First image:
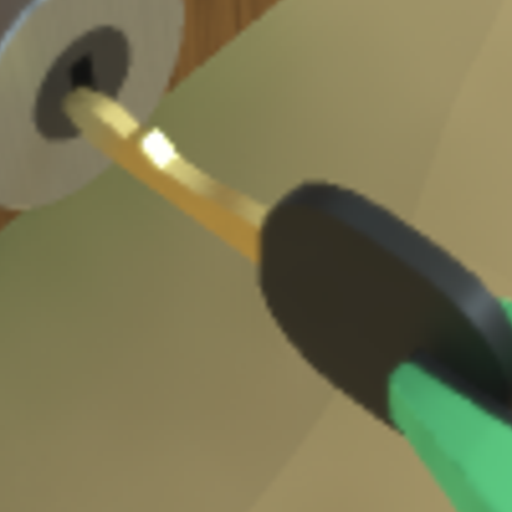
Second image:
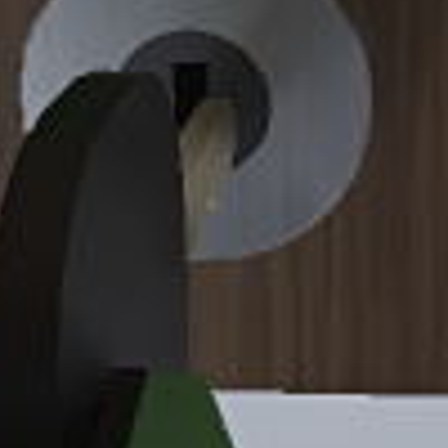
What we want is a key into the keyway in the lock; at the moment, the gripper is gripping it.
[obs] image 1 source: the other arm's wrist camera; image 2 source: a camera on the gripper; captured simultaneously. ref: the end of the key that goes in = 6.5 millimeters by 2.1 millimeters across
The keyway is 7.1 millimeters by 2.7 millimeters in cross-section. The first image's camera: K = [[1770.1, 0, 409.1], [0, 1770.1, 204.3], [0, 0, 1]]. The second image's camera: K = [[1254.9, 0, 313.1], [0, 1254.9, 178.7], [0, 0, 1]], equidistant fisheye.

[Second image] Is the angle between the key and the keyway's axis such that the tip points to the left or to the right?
Right
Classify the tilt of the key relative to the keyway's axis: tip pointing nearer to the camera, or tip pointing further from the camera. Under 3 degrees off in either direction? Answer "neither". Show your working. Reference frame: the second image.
Tip at [223, 127]
30 mm back along its center line: [139, 294]
If it were straight, that would be at [160, 338]
The difference has a component of 34.1 px nearer to the camera
At about 15.05 px/mm, that's 34.1 / 15.05 = 2.3 mm
Its rear end leans asin(2.3 / 30) = 4° that way, so its tip points further from the camera
=> Further
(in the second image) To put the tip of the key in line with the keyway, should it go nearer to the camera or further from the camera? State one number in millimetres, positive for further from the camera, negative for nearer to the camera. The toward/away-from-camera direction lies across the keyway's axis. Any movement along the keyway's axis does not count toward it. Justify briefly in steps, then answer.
The second image: tip at [223, 127], keyway at [191, 105]
The first image: tip at [72, 98], keyway at [83, 84]
Let g be the gap along the axis, d the offset away from the second image's camera, and s the offset to the right in the second image
s ≈ 2.9 mm
In the second image it looks 0.8 mm out along the axis: 0.4 g + 0.92 d - 0.03 s = 0.8
In the first image it looks -0.1 mm out along the axis: 0.84 g - 0.36 d - 0.4 s = -0.1
Solving: g = 1.4 mm, d = 0.4 mm
=> -0.4
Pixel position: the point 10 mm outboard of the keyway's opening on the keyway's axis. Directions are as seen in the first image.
[159, 137]
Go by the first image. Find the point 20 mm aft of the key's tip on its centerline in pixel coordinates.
[236, 216]
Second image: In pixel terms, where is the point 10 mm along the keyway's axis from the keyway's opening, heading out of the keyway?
[171, 158]
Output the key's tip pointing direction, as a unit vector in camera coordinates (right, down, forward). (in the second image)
[0.09, -0.34, 0.94]
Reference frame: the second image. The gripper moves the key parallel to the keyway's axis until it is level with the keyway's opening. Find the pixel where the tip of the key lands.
[225, 120]
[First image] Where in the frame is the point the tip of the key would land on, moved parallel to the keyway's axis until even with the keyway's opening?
[61, 91]
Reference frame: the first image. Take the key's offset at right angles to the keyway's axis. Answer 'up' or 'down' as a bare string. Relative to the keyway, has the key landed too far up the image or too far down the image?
down
